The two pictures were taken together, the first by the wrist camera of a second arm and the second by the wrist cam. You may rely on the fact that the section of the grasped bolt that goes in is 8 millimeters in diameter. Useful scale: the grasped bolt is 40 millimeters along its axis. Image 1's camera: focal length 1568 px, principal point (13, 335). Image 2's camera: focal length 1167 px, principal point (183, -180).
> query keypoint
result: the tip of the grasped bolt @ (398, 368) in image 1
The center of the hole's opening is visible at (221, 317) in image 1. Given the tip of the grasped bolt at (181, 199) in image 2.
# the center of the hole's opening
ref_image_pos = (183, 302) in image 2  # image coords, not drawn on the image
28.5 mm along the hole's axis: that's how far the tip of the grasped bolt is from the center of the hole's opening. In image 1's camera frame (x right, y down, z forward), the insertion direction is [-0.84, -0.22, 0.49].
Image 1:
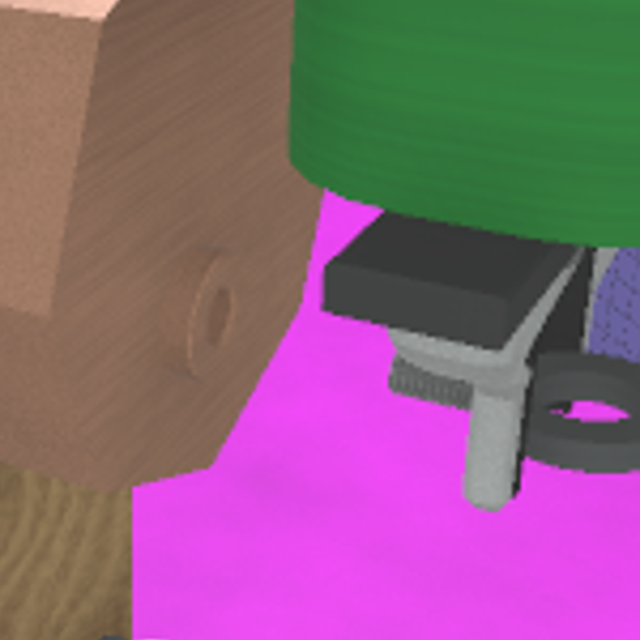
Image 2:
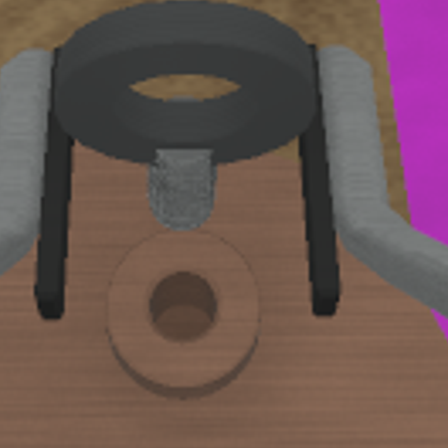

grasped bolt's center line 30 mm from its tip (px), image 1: (609, 415)
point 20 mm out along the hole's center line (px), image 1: (343, 346)
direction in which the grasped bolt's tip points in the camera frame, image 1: [-0.83, -0.20, 0.52]
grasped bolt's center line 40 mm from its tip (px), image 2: (187, 19)
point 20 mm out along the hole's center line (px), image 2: (182, 241)
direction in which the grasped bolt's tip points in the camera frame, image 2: [-0.01, 0.66, 0.75]
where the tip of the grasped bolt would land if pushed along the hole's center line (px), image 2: (183, 292)
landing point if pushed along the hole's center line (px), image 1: (221, 325)
